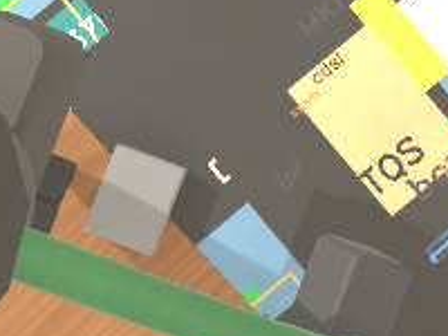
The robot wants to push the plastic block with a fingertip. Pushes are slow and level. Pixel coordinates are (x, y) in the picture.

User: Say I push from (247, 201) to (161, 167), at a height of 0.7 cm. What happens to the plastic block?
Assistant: It slides, and turns counterclockwise by about 25° (seen from above).

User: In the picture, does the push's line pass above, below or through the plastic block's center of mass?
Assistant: Above it

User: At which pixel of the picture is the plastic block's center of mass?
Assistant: (135, 199)

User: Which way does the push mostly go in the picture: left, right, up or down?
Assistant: left
